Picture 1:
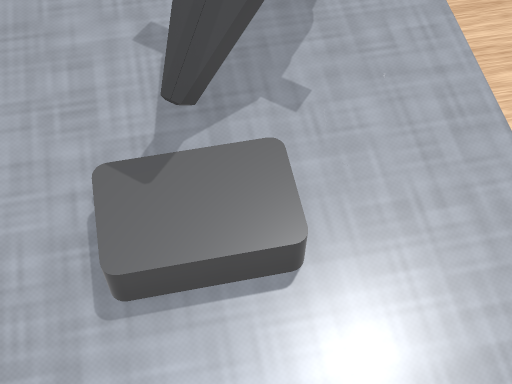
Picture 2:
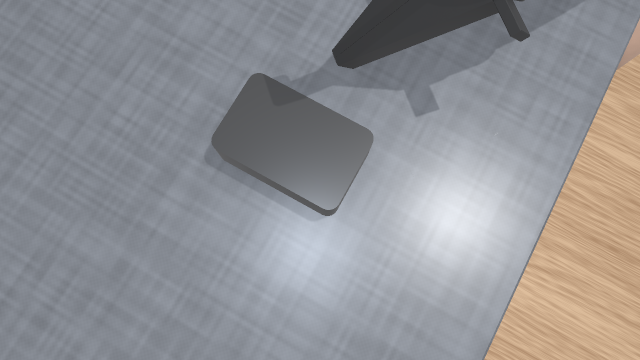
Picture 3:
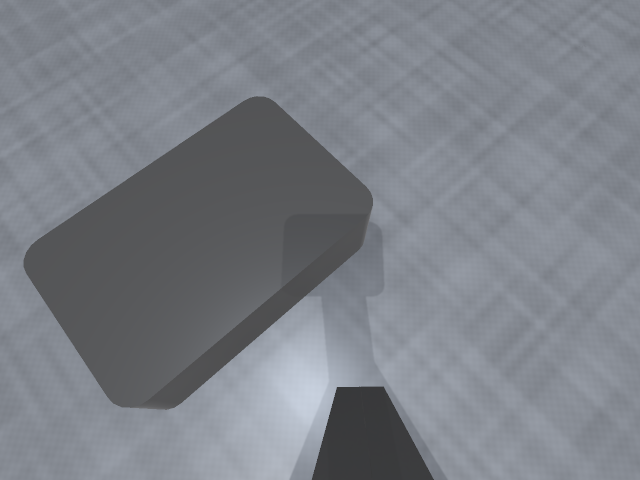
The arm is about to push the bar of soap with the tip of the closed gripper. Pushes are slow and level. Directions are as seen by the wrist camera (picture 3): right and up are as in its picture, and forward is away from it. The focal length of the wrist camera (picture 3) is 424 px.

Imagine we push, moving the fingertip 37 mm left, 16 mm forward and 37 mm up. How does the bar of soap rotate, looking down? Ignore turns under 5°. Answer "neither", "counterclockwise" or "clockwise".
neither

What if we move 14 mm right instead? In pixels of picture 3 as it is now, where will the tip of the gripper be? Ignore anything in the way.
(410, 407)
